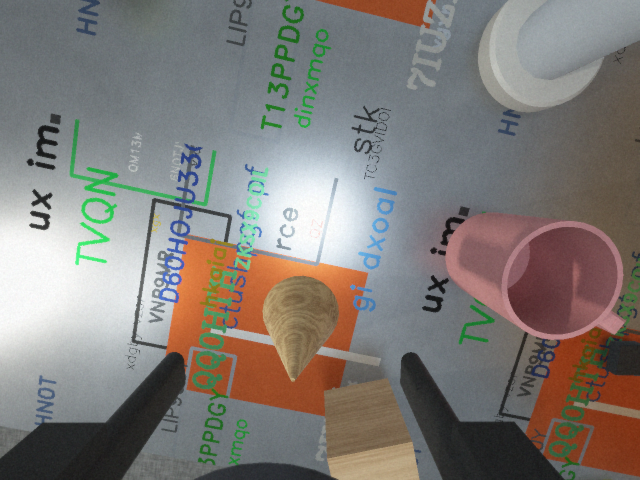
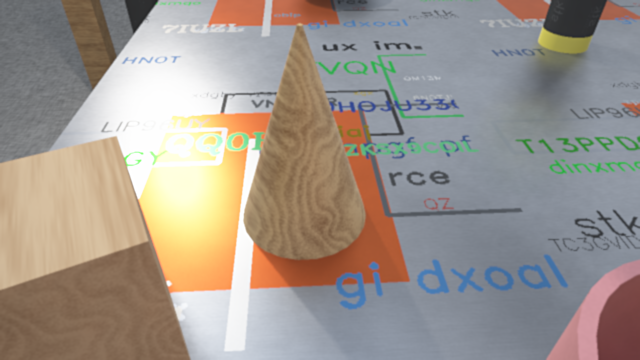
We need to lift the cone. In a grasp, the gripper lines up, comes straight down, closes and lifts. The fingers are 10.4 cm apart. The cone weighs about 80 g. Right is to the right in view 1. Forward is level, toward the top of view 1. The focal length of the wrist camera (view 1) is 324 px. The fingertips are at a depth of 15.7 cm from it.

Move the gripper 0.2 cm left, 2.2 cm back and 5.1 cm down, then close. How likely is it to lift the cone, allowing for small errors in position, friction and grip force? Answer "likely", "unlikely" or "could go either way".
likely

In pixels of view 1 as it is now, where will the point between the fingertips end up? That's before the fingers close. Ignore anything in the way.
[296, 358]
